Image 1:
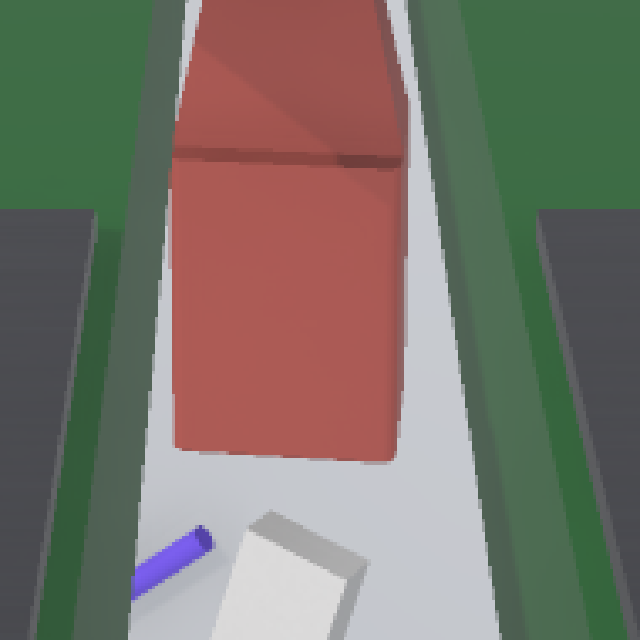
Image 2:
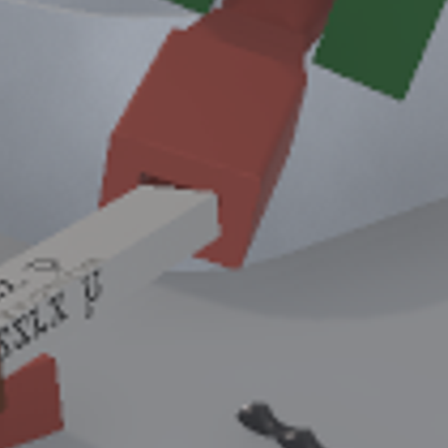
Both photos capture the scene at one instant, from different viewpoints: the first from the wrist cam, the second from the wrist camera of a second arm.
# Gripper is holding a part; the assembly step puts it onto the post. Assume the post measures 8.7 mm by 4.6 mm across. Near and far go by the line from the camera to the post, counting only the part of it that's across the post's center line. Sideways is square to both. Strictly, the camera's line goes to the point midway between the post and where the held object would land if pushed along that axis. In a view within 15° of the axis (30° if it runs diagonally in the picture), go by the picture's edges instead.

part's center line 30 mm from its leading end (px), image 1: (292, 52)
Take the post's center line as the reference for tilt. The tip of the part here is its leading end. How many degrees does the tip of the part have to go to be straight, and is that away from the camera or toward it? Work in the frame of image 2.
3°, away from the camera
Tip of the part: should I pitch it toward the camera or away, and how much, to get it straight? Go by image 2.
Away, 3°
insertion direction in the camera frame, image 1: [-0.29, 0.94, 0.16]
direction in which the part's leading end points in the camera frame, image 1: [0.00, 0.96, 0.29]
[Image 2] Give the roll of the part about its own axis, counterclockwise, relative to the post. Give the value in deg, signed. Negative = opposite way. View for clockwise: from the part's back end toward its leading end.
20
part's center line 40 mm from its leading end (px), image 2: (261, 32)
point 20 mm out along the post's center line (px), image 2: (267, 157)
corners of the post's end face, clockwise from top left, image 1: (246, 528), (270, 510), (369, 560), (346, 580)
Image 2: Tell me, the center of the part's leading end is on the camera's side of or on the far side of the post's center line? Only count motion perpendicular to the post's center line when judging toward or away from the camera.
far side
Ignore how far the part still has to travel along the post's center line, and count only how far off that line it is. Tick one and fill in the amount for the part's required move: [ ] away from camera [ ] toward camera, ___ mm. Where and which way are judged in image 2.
Toward camera, 5 mm
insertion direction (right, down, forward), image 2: [-0.36, 0.41, -0.84]
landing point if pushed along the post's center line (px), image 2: (139, 225)
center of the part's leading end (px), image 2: (176, 203)
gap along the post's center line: 8 mm
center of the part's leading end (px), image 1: (291, 413)
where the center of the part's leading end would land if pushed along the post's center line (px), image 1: (261, 506)
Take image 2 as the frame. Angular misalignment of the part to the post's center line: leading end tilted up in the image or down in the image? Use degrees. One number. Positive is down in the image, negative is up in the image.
18
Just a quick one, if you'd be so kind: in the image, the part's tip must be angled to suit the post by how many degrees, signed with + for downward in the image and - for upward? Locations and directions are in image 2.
-18°
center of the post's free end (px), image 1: (307, 544)
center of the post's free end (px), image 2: (180, 210)
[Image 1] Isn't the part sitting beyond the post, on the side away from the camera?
Yes
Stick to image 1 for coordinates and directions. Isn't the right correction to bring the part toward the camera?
Yes
